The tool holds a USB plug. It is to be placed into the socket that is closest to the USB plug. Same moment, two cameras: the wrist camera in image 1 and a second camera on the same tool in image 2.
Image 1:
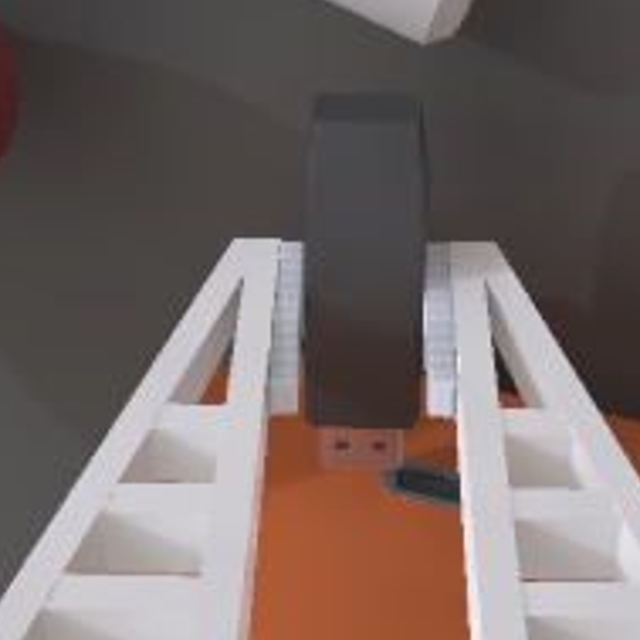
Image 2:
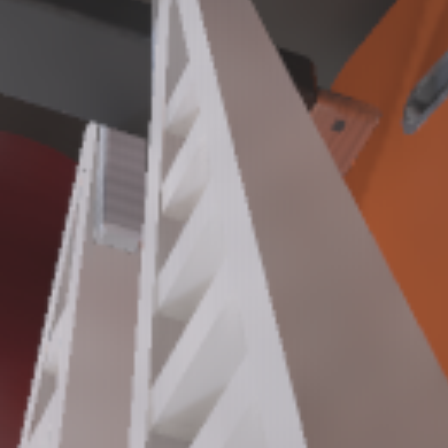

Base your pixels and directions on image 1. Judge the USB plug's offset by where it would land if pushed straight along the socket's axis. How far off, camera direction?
0.9 mm too close to the camera.
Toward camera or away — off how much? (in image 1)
0.9 mm toward the camera.
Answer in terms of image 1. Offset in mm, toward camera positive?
0.9 mm
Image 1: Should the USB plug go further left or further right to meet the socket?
right
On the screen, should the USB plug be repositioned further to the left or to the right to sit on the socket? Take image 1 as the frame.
It should be repositioned further to the right.
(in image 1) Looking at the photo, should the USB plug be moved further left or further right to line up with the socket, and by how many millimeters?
Further right, 7.3 mm
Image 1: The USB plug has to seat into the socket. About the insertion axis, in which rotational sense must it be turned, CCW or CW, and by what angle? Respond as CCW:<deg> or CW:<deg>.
CW:17
